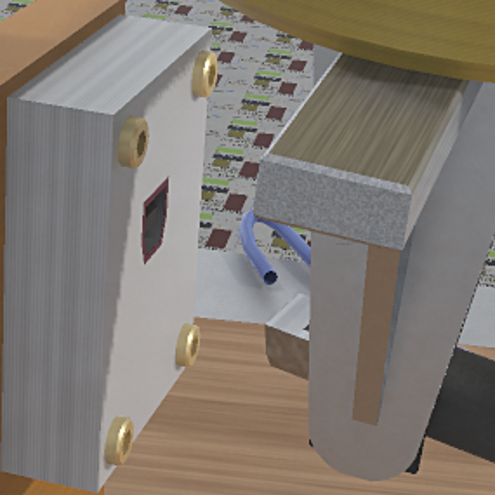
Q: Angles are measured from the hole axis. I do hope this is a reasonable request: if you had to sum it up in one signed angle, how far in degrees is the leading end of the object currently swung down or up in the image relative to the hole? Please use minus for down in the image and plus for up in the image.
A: +8°

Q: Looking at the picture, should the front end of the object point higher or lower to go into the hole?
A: lower

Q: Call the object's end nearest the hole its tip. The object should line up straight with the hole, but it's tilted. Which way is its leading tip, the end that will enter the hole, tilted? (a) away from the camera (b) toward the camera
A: a

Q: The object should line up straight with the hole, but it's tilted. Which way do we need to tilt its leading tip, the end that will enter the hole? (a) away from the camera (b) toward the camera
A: b

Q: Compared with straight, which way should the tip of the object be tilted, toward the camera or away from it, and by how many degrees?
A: Toward the camera, 15°

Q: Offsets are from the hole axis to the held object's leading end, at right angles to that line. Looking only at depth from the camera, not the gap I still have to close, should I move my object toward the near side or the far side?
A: Toward the far side.

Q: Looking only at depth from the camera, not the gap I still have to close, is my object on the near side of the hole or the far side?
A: It's on the near side.

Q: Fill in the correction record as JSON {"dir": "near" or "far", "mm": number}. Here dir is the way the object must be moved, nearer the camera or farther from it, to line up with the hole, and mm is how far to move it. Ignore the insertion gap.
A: {"dir": "far", "mm": 17.5}

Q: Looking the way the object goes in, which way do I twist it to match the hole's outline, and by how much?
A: Clockwise, 10°

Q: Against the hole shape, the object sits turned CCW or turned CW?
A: CCW

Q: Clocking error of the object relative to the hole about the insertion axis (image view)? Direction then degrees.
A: CCW 10 deg

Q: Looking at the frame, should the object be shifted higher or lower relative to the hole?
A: Higher
